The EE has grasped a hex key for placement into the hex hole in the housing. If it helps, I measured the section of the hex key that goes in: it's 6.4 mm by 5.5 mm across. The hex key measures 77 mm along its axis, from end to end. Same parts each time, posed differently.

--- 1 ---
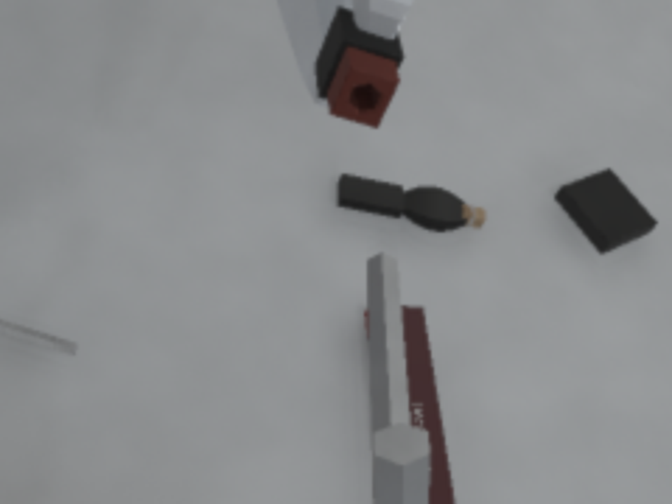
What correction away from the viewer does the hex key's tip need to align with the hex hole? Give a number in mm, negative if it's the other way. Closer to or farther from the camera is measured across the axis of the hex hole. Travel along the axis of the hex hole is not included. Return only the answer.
-4
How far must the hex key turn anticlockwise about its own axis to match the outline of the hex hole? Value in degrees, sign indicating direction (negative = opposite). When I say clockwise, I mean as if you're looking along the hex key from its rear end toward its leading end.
-22.5
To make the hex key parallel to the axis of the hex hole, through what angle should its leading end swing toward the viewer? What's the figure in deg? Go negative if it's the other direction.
9.5
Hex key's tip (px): [381, 266]
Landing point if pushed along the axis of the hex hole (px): [357, 115]

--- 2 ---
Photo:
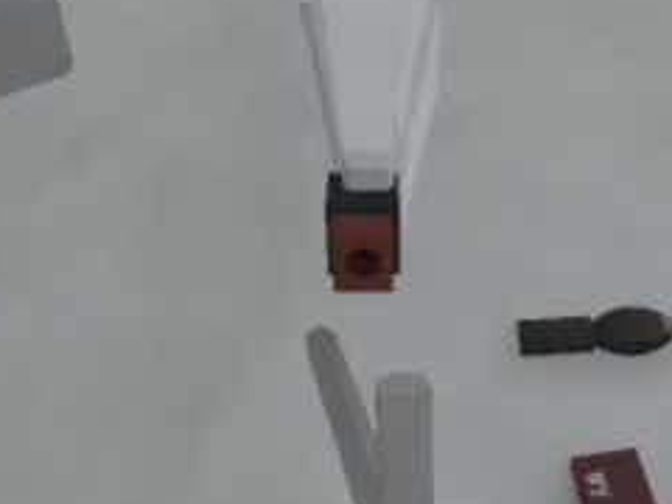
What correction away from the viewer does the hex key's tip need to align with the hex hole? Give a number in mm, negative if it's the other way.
-11
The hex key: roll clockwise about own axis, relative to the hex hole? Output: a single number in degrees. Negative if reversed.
0.0
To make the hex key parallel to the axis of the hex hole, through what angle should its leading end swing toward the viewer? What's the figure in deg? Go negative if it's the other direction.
13.4
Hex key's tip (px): [319, 340]
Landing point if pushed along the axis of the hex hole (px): [321, 313]

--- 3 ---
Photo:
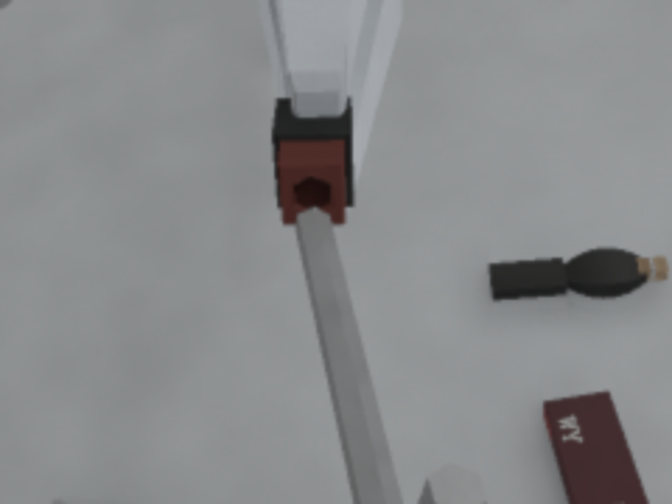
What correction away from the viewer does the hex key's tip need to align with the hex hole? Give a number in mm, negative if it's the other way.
-1
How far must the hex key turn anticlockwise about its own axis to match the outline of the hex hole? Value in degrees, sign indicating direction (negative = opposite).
10.3
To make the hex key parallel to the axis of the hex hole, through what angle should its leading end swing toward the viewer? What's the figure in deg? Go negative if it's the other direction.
-7.8
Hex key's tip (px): [311, 220]
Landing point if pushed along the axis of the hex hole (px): [312, 202]

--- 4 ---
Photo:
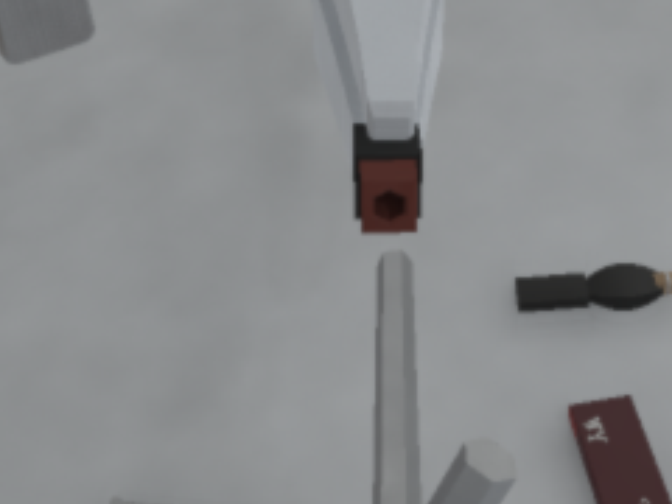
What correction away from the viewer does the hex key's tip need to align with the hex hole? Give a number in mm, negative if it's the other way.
3
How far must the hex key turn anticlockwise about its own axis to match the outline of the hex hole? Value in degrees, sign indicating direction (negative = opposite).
21.3
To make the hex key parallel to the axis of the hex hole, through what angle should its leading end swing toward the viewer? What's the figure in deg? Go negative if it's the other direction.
-0.5
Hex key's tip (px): [394, 262]
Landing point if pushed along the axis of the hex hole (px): [389, 194]
